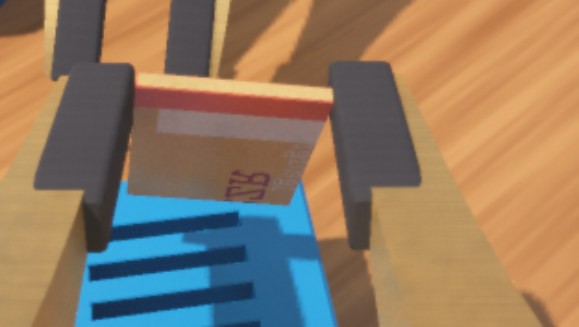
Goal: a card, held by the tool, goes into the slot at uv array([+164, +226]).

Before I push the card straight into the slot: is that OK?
Not yet. Tilt the card's back end 4.3 degrees left and 8.8 degrees away from the camera, pivoting on its bottom. Twist it 9.8 degrees counterclockwise, as seen from its back end. Move the card 7 mm left and 3 mm away from the camera. Then push it straight in.
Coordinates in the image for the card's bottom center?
[208, 194]
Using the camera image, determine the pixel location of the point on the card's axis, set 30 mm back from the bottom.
[234, 95]
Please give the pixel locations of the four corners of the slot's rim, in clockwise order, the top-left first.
[86, 228], [239, 210], [242, 224], [87, 243]
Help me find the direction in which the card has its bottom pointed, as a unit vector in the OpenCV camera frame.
[-0.15, 0.54, 0.83]
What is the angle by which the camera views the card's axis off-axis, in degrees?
24.3 degrees
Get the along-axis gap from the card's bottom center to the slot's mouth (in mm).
14 mm
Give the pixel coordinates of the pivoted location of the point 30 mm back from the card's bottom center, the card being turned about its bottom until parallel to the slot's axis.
[216, 63]
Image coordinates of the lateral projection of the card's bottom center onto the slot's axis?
[164, 177]
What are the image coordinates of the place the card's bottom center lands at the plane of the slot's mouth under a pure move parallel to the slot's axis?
[205, 242]
